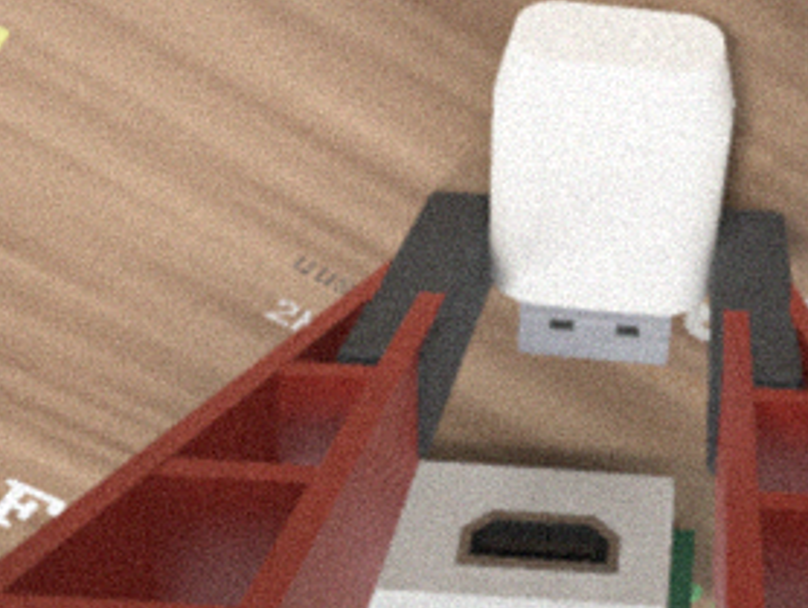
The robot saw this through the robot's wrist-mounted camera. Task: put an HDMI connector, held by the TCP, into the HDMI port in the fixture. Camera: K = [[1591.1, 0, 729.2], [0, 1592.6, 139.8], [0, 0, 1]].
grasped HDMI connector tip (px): (594, 343)
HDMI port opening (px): (540, 540)
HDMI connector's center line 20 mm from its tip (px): (607, 181)
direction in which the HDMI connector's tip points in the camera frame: [-0.11, 0.79, 0.60]
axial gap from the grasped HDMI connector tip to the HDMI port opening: 25.1 mm
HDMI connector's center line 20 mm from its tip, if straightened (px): (598, 187)
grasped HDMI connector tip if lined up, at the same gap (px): (539, 377)
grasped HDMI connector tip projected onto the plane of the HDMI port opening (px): (589, 506)
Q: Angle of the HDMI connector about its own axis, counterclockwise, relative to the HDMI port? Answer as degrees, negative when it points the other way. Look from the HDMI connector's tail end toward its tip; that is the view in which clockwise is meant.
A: 0
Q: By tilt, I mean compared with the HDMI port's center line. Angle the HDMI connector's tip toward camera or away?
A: away
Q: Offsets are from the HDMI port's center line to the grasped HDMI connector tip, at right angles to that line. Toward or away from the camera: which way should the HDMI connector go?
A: Toward the camera
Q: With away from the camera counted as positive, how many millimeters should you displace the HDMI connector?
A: -4.2 mm
